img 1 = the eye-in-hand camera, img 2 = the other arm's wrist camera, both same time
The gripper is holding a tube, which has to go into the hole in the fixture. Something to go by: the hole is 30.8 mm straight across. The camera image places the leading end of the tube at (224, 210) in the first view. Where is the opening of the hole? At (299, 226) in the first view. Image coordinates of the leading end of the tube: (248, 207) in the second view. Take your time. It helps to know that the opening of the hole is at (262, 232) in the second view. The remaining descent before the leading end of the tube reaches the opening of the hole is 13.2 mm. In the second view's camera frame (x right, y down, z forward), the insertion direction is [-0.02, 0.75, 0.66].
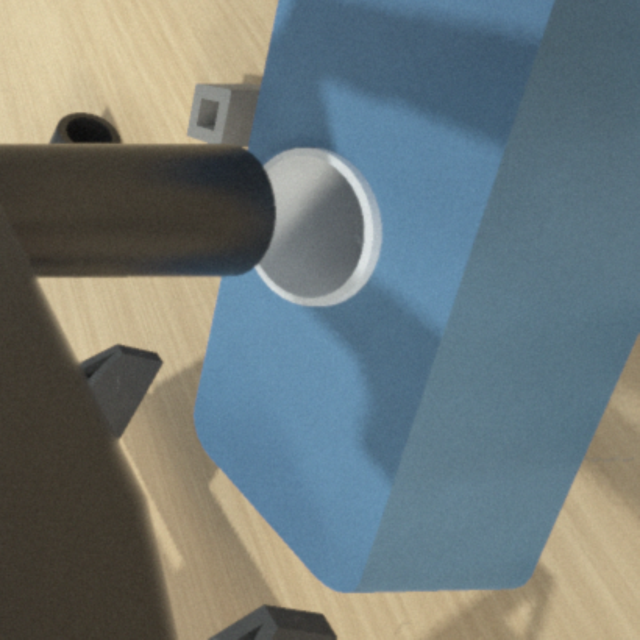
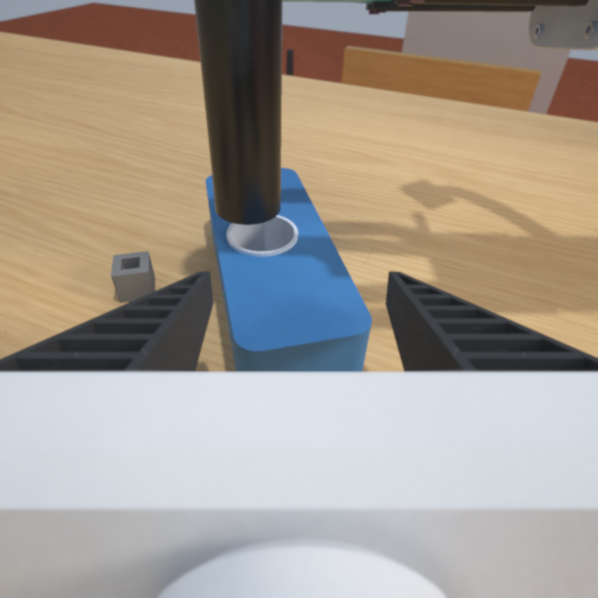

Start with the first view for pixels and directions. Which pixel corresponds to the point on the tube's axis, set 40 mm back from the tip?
(49, 210)

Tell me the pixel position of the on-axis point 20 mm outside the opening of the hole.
(209, 226)

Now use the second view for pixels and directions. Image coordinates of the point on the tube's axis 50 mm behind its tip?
(243, 92)

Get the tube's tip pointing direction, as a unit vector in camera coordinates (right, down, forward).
[-0.03, 0.76, 0.65]

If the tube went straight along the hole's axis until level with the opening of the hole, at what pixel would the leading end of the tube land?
(249, 231)

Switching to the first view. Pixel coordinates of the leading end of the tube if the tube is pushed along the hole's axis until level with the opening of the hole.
(281, 209)

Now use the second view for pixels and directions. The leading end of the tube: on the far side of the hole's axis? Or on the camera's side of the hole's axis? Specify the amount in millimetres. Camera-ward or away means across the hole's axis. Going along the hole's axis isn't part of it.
Far side, 1.0 mm

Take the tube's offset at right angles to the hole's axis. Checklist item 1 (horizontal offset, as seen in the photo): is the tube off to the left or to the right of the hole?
Left

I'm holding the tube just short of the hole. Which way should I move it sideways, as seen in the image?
Right.

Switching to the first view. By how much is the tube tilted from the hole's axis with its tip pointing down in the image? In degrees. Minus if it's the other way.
0

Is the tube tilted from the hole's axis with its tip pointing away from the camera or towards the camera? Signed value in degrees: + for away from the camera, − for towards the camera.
1
